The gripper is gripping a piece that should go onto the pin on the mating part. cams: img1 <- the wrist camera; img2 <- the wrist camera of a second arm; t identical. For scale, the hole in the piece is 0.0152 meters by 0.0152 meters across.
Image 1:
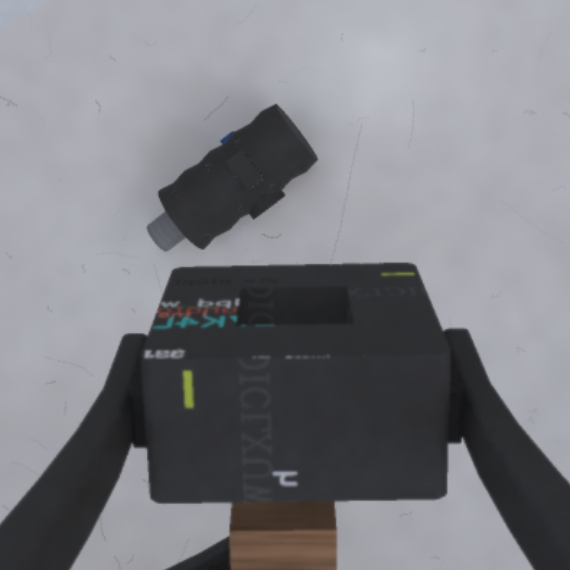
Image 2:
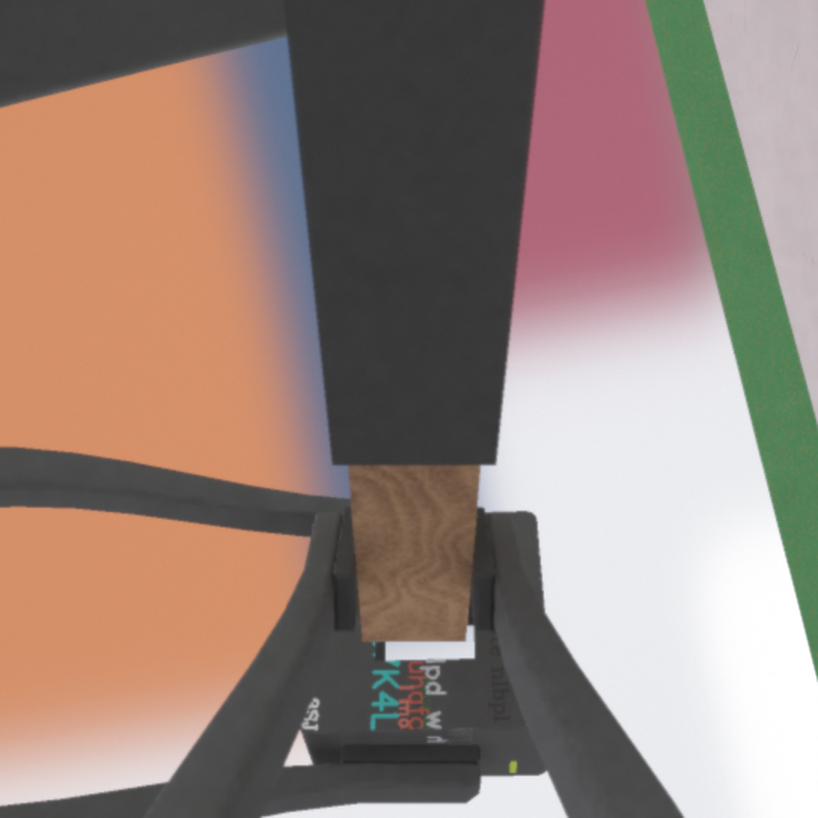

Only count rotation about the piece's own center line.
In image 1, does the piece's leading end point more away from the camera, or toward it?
away
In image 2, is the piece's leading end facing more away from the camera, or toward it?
toward
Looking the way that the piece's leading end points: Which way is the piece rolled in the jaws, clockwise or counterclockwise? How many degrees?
0°
